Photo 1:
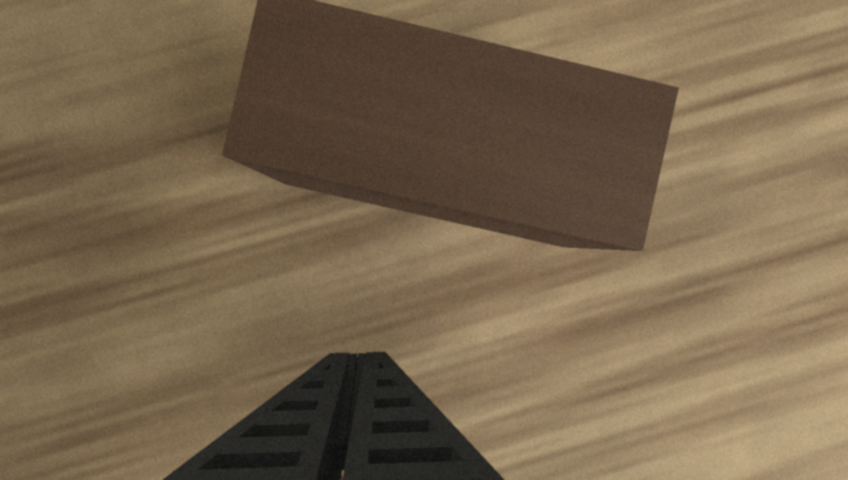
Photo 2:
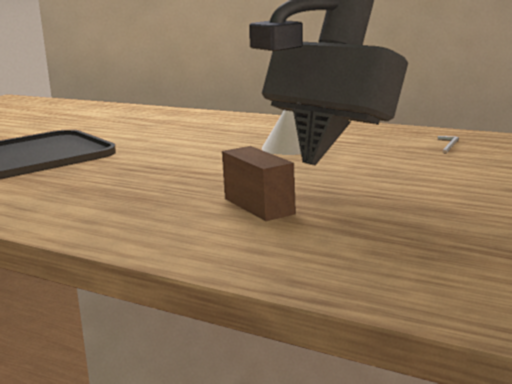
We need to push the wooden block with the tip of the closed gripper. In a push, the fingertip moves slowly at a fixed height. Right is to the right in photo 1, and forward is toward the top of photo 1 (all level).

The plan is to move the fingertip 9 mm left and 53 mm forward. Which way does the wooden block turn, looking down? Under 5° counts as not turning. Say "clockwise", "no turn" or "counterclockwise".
clockwise

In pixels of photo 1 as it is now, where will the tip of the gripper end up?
(319, 128)

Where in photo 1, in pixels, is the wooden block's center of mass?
(444, 145)

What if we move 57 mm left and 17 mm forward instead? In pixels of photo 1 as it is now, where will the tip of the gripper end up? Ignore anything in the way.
(97, 291)

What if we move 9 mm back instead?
(359, 404)
